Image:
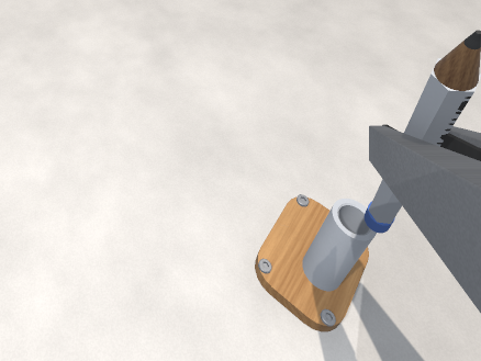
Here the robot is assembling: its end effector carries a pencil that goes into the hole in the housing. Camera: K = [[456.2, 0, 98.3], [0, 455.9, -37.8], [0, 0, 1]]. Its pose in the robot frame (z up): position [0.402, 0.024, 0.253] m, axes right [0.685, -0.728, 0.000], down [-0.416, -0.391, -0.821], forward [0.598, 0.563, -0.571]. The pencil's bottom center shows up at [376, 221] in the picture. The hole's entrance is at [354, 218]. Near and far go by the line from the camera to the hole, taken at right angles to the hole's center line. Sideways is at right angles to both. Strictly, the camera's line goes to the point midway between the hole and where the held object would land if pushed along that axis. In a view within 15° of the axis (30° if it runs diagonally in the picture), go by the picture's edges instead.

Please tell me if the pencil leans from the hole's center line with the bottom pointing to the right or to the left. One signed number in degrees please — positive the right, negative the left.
2
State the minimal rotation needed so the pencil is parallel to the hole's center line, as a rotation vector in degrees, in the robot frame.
[4, 20, 0]
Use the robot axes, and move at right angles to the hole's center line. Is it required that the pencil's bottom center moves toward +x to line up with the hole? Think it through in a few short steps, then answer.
Move to the right ≈ -6.4 mm, along [-0.11, -0.99, 0.00]
Move away from the viewer ≈ -3.4 mm, along [0.99, -0.11, 0.00]
x: -6.4 × -0.11 + -3.4 × 0.99 = -2.7 mm
Final answer: No
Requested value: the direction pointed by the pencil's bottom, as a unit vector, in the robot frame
[0.35, -0.07, -0.94]
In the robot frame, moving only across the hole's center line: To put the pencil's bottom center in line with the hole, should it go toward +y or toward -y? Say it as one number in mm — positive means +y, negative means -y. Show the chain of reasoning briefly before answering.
Move to the right ≈ -6.4 mm, along [-0.11, -0.99, 0.00]
Move away from the viewer ≈ -3.4 mm, along [0.99, -0.11, 0.00]
y: -6.4 × -0.99 + -3.4 × -0.11 = 6.7 mm
Final answer: 6.7
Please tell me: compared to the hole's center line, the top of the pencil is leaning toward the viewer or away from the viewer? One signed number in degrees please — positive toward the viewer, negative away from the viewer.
21
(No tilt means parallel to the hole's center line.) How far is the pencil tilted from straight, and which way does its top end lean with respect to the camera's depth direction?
21 degrees, top end toward the camera
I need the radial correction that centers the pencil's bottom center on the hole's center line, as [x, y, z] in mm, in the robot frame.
[-2.7, 6.7, 0.0]
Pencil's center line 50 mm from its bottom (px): [397, 182]
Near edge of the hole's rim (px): [347, 228]
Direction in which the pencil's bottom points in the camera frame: [0.29, 0.65, 0.70]
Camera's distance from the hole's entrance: 24.2 cm
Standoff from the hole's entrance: 3.5 mm
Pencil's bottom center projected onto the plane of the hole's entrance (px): [373, 225]
